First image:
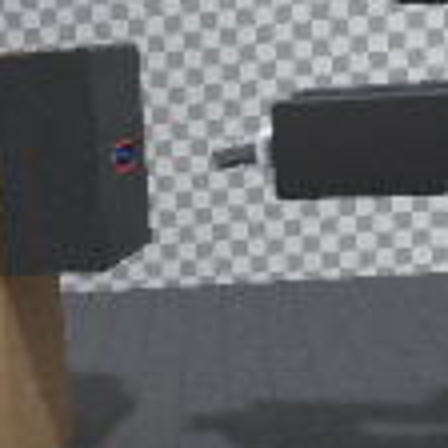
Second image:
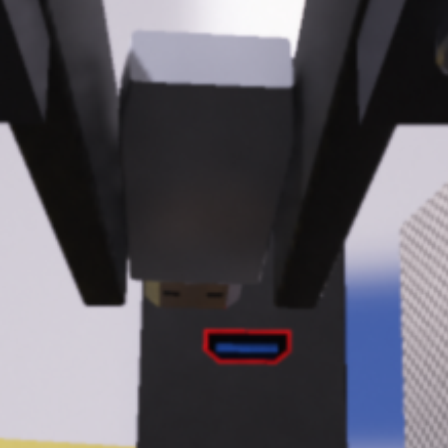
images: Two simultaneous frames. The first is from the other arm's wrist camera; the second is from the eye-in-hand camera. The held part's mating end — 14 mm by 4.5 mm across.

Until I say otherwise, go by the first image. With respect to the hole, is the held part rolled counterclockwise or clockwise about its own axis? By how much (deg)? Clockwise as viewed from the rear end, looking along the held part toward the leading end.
1° counterclockwise

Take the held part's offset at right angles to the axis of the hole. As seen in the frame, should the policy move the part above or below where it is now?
Above

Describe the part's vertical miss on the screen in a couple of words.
Too far down

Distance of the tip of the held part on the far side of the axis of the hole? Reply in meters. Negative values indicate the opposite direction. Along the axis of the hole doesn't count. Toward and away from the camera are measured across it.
-0.0098

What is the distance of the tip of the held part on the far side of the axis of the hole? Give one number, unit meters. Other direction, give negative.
-0.0098
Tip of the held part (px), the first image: (219, 157)
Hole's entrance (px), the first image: (124, 155)
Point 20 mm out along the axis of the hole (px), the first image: (210, 151)
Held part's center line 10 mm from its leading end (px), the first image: (265, 148)
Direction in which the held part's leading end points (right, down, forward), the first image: [-0.91, 0.15, 0.38]
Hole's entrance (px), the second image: (247, 346)
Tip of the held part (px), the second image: (192, 295)
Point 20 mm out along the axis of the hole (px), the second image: (256, 305)
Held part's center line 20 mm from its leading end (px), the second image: (199, 211)
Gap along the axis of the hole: 0.0242 m
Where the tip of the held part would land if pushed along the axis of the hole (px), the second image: (193, 347)
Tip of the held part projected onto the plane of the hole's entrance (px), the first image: (112, 162)
